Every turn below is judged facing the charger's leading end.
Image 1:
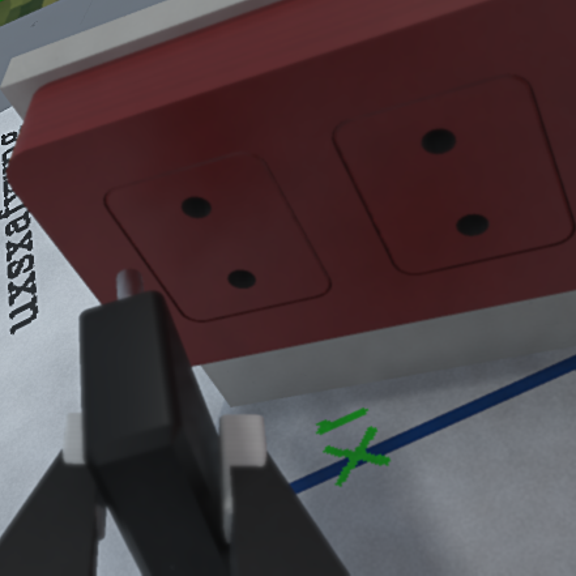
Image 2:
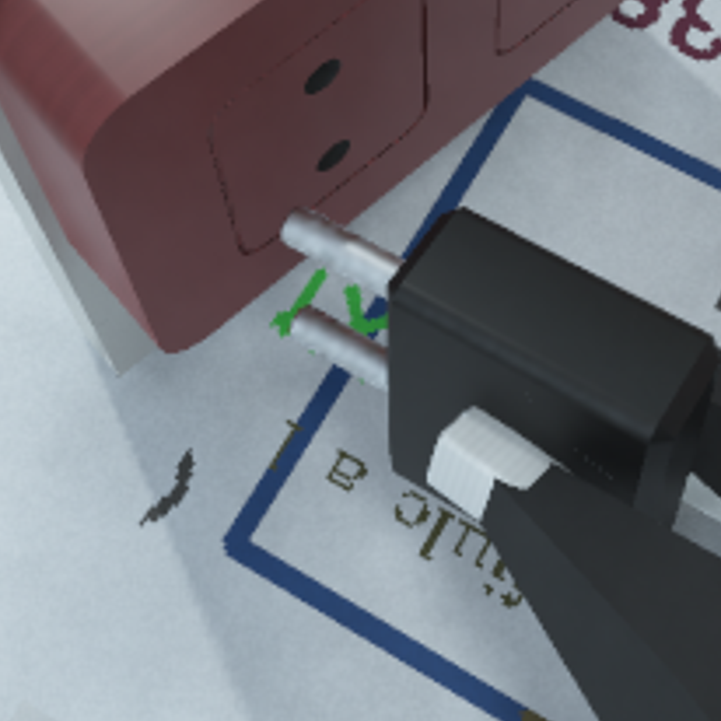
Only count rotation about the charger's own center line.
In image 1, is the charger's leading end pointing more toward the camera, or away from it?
away
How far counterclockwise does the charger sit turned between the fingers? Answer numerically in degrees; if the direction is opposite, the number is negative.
-17
